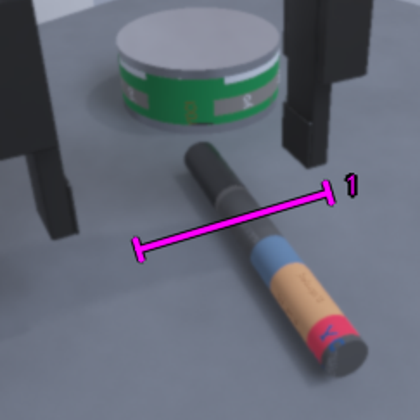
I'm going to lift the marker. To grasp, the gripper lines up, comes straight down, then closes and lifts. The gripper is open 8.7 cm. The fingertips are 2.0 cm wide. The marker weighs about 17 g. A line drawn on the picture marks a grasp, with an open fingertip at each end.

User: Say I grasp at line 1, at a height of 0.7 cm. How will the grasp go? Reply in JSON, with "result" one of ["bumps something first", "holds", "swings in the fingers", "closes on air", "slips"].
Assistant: {"result": "holds"}
